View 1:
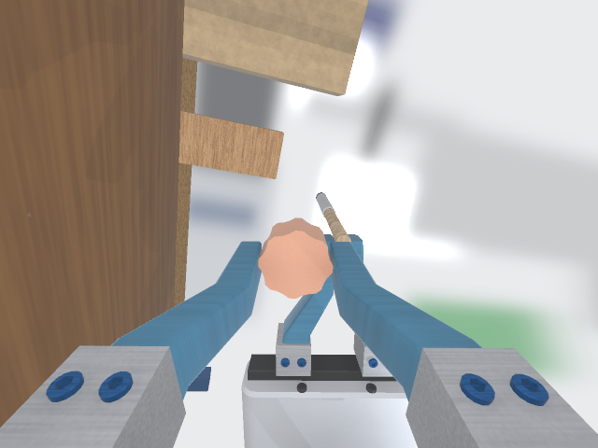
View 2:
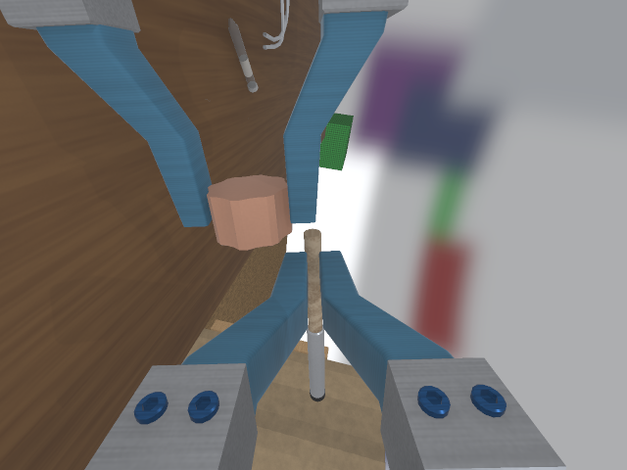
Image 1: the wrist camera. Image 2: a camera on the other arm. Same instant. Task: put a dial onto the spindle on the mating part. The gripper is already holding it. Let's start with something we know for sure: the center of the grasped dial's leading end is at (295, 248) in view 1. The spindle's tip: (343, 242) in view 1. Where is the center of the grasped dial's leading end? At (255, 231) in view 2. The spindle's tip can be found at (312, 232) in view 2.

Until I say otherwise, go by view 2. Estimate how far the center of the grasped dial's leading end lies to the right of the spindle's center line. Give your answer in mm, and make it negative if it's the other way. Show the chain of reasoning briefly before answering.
Leading end at (255, 231), spindle at (312, 232)
Gap along the axis ≈ 2.3 mm
Pushed straight on, it lands at (255, 237)
Its miss has a component of 56.6 px to the left
Scale that way ≈ 2.79 px/mm
Offset = 56.6 / 2.79 = 20.3 mm
Answer: -20.3
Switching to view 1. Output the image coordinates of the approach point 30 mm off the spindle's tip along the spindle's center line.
(361, 277)
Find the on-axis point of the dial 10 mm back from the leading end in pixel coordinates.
(295, 258)
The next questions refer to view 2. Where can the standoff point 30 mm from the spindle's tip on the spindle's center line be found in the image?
(309, 146)
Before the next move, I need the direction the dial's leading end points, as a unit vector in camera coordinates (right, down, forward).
[0.04, 0.89, 0.46]
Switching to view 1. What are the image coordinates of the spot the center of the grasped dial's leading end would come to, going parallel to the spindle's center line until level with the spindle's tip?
(295, 246)
